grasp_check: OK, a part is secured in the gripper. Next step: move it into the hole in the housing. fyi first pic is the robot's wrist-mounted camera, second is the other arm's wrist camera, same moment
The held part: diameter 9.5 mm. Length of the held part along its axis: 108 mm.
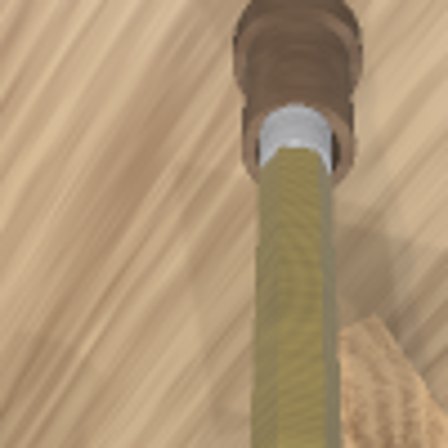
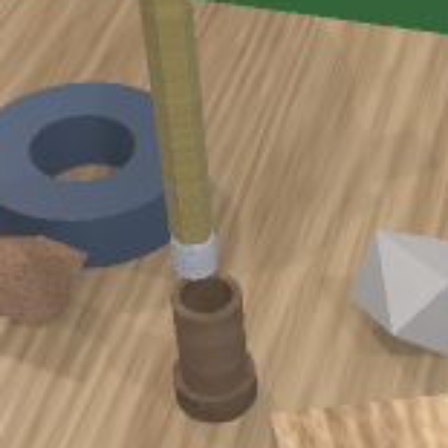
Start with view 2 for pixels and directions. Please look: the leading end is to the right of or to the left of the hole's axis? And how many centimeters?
Left, 0.15 cm

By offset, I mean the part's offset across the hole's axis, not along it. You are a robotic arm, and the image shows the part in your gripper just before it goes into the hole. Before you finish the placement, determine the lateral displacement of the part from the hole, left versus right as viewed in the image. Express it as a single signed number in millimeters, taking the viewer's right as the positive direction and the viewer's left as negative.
-1.5 mm

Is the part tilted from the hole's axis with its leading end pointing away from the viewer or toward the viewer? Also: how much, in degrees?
0.0°

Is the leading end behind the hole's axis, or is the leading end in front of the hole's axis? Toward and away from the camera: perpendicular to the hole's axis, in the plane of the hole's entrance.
Behind

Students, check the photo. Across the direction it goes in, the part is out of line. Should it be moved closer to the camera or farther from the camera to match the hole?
Closer
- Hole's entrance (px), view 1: x=298, y=152
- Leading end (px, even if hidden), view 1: x=295, y=132
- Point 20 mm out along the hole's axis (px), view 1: x=298, y=234
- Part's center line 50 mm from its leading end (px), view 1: x=296, y=370
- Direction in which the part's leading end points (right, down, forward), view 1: [-0.01, -0.72, 0.69]
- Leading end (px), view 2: x=196, y=268
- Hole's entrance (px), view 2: x=206, y=294
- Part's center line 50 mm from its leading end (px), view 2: x=174, y=77
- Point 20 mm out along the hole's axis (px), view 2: x=199, y=227
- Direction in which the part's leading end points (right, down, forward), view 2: [-0.04, 0.62, 0.78]
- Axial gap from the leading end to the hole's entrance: 0.35 cm
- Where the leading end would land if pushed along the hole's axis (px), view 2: x=197, y=279
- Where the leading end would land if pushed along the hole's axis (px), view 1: x=295, y=118
